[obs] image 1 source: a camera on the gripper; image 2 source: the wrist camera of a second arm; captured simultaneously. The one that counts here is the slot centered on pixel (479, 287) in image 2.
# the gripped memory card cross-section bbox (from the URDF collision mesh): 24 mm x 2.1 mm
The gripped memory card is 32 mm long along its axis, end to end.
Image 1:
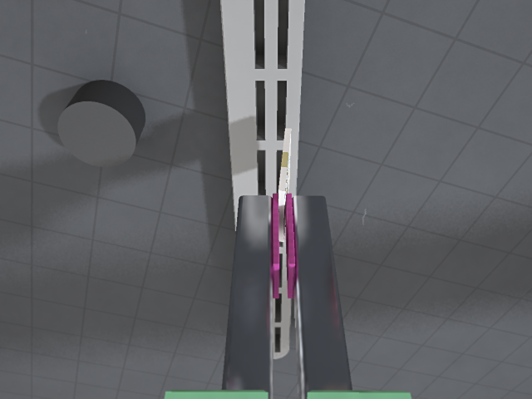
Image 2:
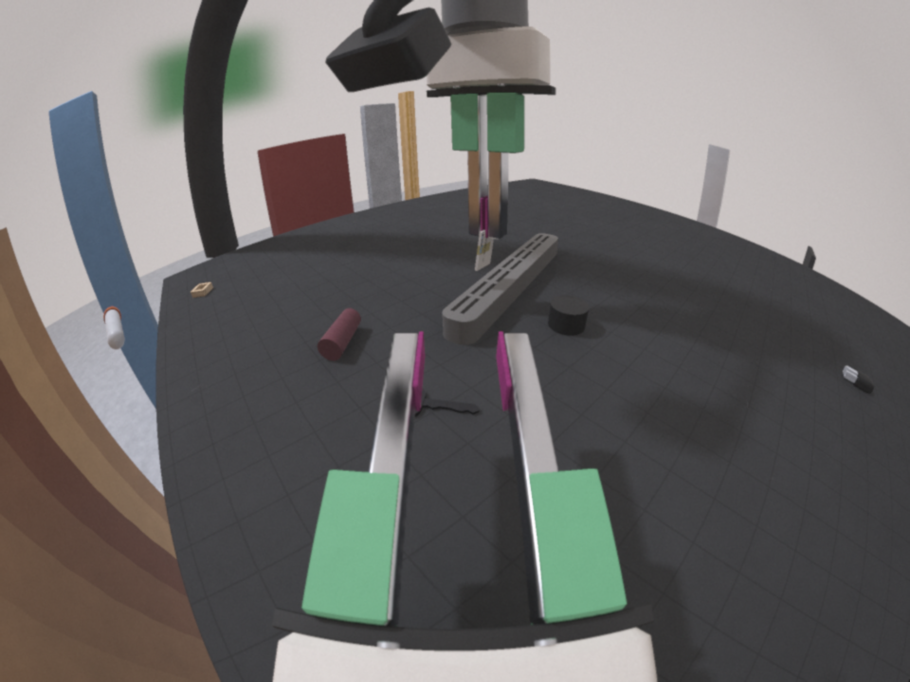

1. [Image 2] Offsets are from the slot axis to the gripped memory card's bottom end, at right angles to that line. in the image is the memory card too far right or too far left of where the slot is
too far right

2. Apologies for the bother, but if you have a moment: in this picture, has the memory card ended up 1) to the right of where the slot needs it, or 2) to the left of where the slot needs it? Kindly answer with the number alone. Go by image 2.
1

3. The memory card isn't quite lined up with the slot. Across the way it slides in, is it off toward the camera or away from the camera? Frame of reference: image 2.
away

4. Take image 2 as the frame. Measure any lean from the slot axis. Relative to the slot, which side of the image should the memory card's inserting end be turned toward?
Right

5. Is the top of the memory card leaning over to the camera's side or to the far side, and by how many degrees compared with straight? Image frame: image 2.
To the far side, 3 degrees.

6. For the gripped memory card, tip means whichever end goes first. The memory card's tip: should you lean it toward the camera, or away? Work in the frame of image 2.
away
